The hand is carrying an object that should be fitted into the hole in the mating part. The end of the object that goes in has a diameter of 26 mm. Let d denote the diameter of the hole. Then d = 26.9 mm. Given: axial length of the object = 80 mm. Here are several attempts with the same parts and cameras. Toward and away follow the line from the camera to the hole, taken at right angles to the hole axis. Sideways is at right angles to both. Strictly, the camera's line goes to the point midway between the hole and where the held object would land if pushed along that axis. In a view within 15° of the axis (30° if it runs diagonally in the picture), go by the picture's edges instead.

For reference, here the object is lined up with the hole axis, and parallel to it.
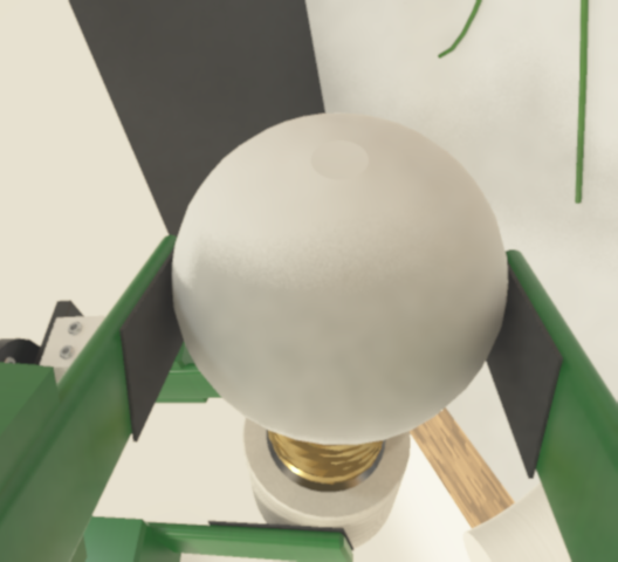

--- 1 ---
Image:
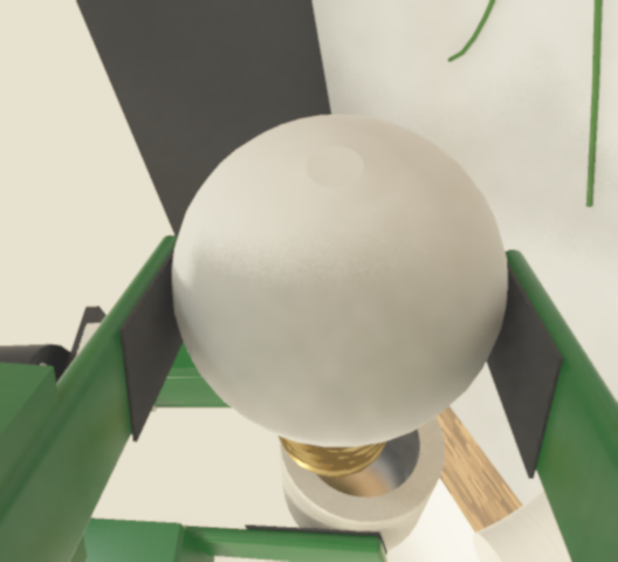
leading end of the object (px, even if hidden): [331, 421]

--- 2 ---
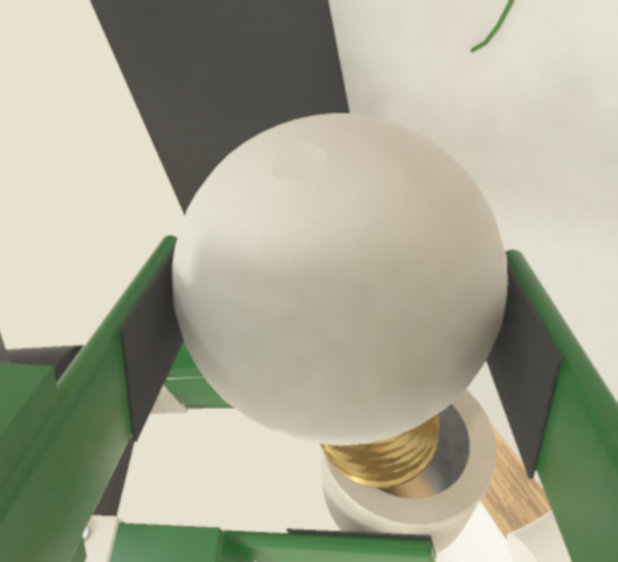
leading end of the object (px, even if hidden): [378, 432]

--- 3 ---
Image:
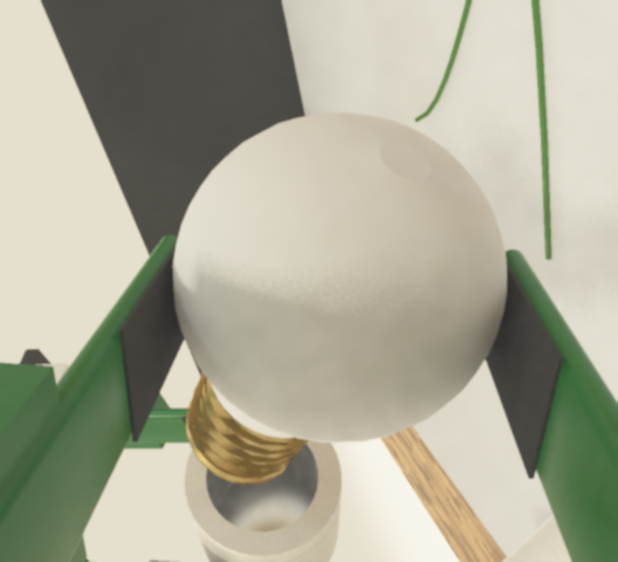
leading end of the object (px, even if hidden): [241, 428]

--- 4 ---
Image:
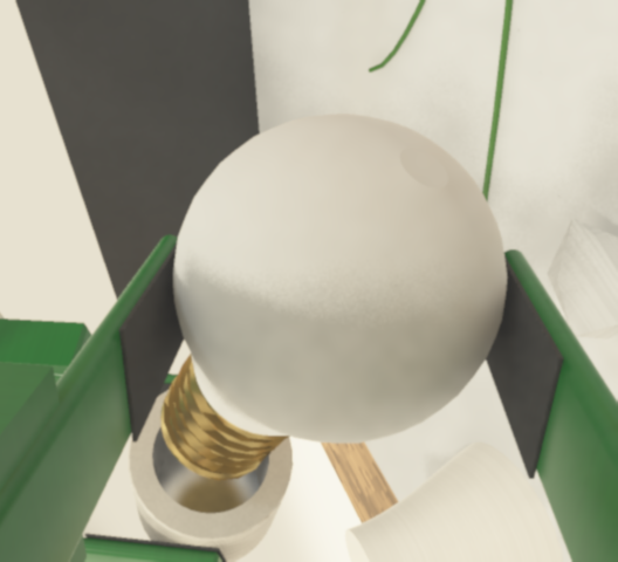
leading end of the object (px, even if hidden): [215, 423]

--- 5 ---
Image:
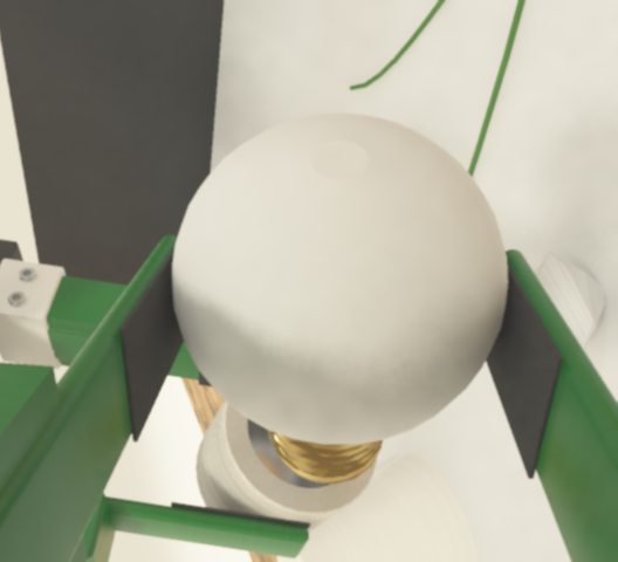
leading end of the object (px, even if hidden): [325, 428]

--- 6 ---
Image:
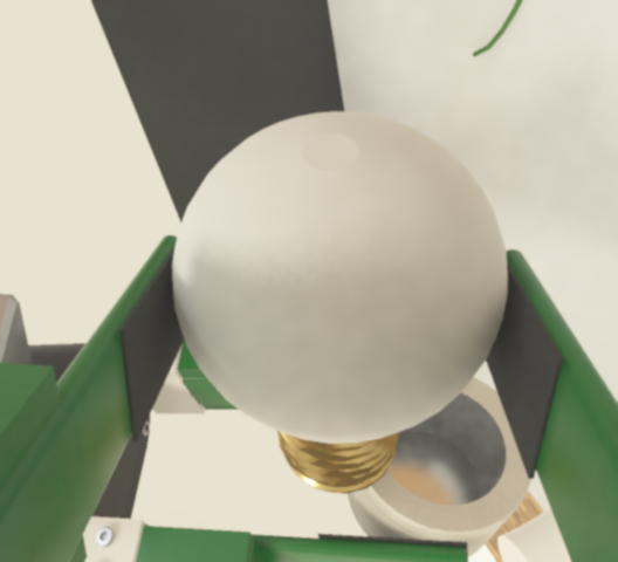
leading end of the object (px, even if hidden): [337, 438]

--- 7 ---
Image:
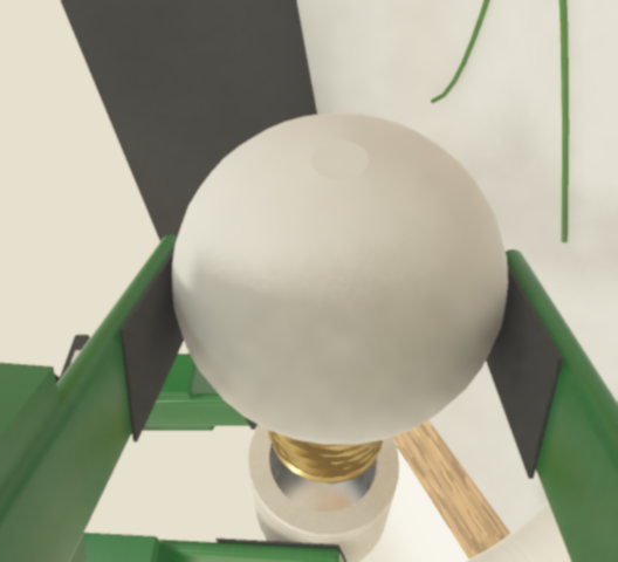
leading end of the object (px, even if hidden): [325, 428]
